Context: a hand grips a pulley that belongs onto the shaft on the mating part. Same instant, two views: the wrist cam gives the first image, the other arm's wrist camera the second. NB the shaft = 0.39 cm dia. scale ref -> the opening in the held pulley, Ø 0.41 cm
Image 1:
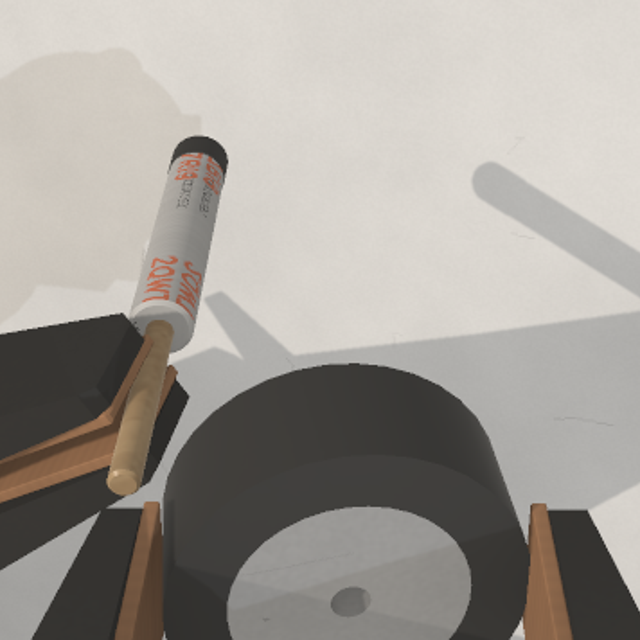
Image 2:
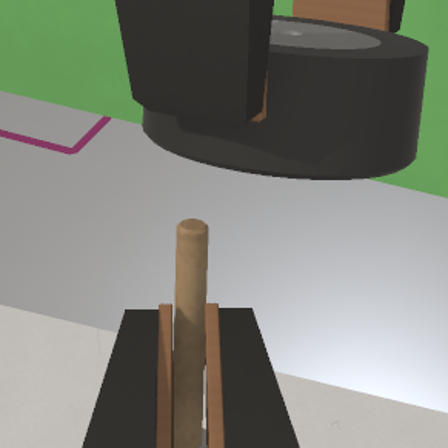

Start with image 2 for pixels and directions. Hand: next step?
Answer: Tilt the pulley's tail end 3° to the left and 7° toward the viewer, pivoting on its leading end. Move the pulley 10.5 mm to the left and 21.4 mm toward the viewer. Then push it straight on.
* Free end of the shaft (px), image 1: [123, 485]
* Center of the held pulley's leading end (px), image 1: [332, 497]
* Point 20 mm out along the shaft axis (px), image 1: [90, 624]
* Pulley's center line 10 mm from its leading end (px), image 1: [343, 563]
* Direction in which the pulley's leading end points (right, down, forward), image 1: [-0.15, -0.43, 0.89]
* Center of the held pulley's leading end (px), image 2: [277, 142]
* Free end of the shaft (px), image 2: [192, 224]
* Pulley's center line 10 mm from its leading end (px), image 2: [284, 71]
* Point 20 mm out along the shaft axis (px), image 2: [196, 64]
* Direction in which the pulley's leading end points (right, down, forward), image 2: [-0.09, 0.99, 0.12]
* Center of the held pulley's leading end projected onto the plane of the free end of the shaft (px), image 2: [276, 160]
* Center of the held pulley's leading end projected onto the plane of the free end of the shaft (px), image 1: [332, 480]
